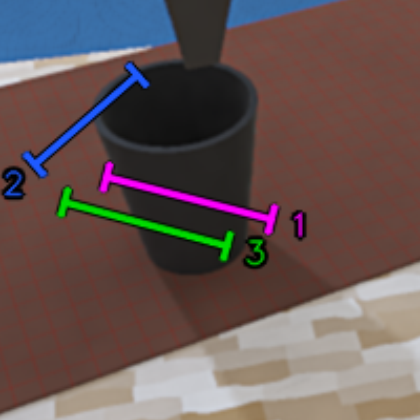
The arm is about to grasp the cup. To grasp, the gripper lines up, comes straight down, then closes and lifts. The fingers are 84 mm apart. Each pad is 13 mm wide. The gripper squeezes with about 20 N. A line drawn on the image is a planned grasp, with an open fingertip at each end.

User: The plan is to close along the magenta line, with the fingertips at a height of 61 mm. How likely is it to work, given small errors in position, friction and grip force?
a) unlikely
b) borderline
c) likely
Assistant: a
